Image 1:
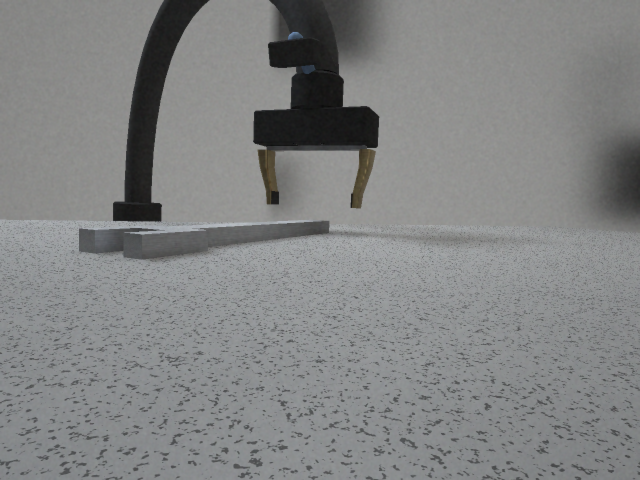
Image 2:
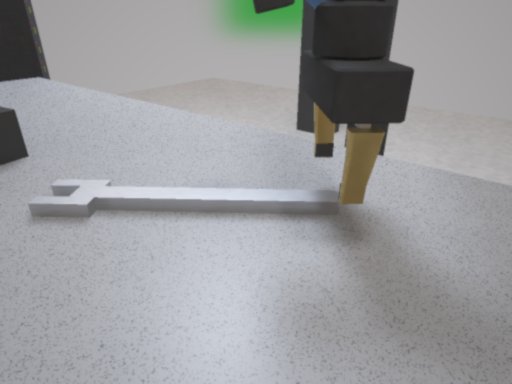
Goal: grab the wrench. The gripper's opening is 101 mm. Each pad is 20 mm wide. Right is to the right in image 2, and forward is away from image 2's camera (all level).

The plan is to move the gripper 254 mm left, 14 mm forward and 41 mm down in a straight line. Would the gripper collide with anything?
Yes
